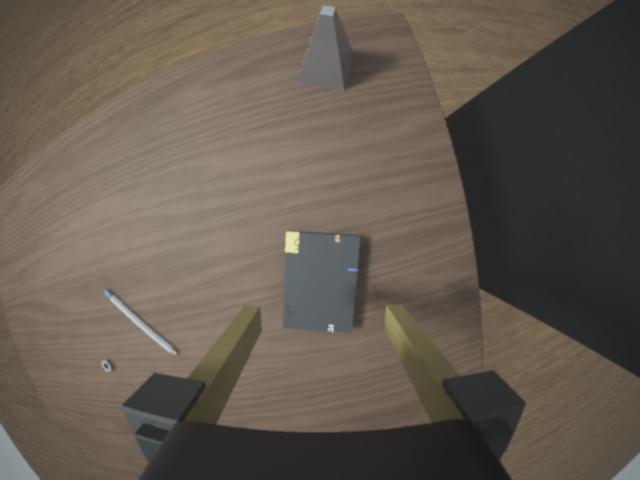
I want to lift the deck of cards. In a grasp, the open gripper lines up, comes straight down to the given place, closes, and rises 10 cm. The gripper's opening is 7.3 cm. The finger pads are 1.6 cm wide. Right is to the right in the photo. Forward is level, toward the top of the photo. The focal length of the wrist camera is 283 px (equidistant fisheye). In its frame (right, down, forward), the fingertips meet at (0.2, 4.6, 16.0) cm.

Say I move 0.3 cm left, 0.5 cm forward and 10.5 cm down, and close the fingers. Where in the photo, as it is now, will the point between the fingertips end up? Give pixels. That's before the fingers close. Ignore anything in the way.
(319, 272)

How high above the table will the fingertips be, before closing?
1.0 cm

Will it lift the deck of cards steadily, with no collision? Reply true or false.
true

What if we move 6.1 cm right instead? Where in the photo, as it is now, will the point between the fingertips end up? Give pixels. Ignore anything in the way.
(423, 315)

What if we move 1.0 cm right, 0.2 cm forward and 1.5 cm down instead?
(339, 307)

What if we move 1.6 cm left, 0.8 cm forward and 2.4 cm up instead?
(291, 321)

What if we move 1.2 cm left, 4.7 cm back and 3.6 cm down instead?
(307, 357)
